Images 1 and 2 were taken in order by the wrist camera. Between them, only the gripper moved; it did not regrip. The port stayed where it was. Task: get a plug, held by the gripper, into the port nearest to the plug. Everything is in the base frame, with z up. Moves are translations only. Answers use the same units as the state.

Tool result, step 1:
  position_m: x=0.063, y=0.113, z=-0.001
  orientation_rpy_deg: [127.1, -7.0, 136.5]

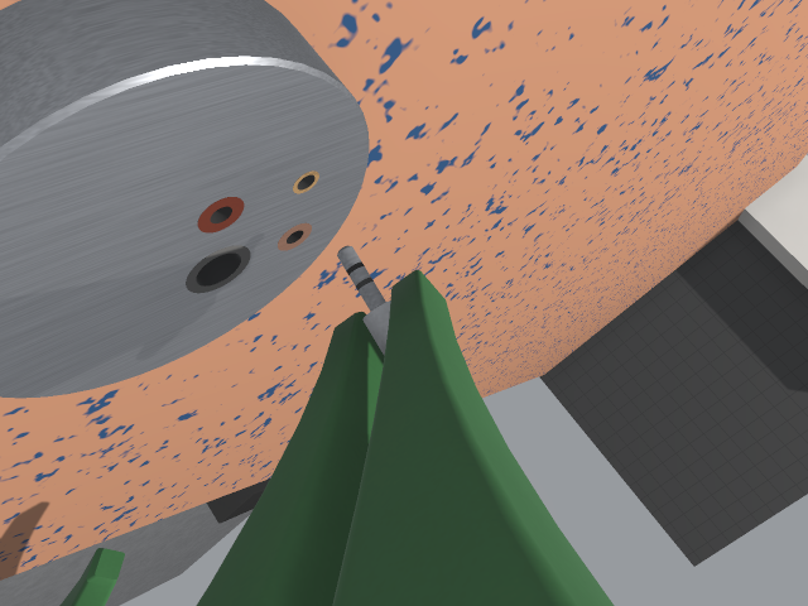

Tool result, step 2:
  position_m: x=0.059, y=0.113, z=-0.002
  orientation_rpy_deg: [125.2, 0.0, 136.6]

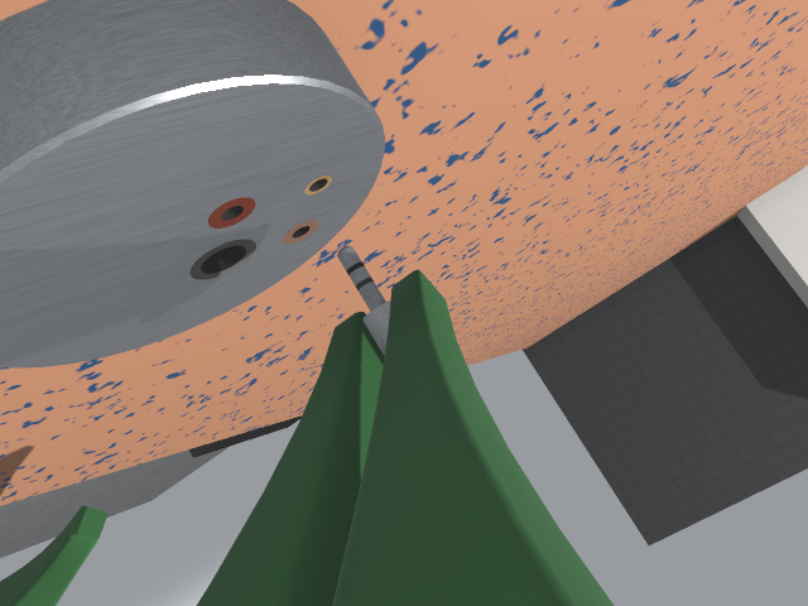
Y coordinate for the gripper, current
0.113 m
